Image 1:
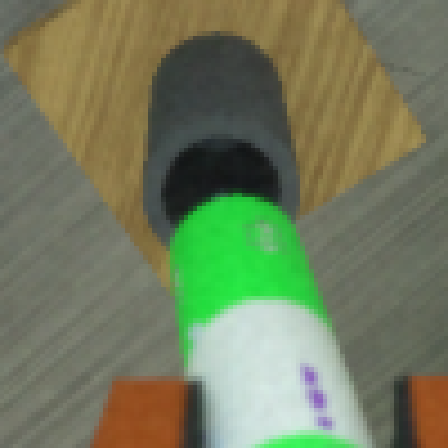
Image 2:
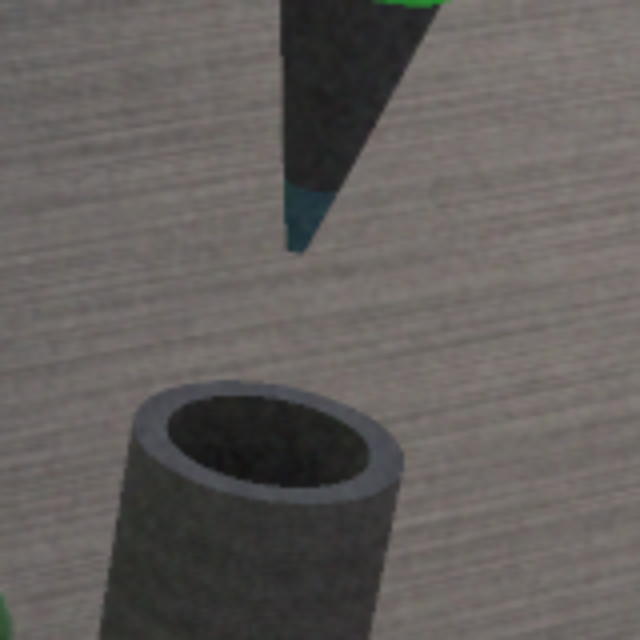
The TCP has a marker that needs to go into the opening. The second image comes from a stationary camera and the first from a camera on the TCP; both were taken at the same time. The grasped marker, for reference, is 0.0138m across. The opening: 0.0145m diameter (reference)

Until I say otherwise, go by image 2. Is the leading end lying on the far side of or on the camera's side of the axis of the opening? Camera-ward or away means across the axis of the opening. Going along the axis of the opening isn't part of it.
far side

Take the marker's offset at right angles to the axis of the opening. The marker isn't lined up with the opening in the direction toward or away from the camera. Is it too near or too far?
Too far

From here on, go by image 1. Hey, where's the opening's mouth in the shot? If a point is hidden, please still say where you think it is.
x=221, y=194

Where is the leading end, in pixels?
x=220, y=197

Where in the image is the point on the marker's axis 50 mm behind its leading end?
x=265, y=374

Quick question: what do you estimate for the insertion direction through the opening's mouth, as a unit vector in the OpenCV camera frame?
[-0.12, -0.38, 0.92]

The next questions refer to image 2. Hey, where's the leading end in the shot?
x=295, y=249

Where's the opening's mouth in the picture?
x=268, y=440

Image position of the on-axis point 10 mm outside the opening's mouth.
x=292, y=308

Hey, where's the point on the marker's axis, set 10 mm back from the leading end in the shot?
x=329, y=113

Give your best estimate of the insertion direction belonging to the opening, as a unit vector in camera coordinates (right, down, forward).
[-0.12, 0.82, 0.57]

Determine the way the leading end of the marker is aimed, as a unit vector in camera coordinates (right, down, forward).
[-0.19, 0.81, 0.56]

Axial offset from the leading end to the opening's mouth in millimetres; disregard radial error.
12.7 mm

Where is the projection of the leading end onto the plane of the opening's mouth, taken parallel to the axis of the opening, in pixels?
x=265, y=416

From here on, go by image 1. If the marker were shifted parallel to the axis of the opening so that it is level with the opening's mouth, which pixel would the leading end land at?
x=218, y=163
